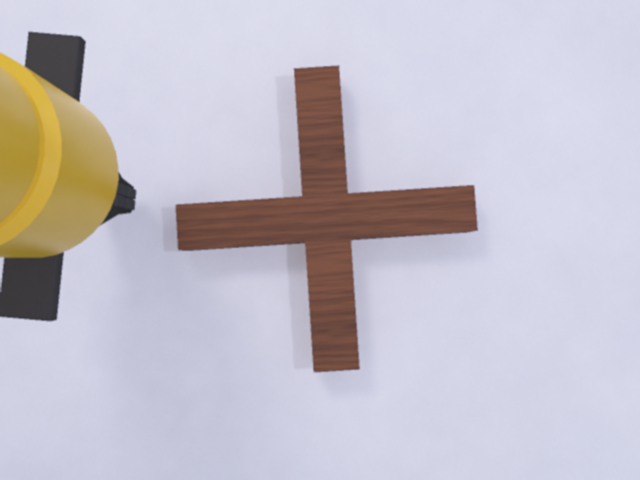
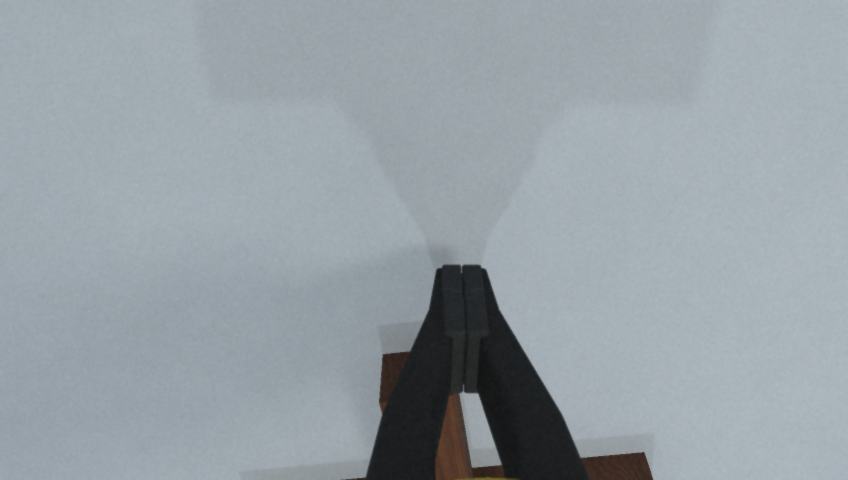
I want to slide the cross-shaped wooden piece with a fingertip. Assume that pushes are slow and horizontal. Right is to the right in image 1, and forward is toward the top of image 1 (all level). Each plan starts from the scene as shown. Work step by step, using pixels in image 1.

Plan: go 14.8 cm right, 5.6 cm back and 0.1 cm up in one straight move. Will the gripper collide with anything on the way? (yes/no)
Path of the gripper's tip: [115, 198] to [419, 314]
Height above the table: 1.3 cm to 1.4 cm
After 2.2 cm, a finger hits the cross-shaped wooden piece at [175, 205].
Answer: yes

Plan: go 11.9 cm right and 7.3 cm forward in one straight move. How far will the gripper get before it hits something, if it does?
Path of the gripper's tip: [115, 198] to [358, 50]
Height above the table: 1.3 cm to 1.3 cm
After 9.1 cm, a finger hits the cross-shaped wooden piece at [295, 89].
Answer: About 9.1 cm
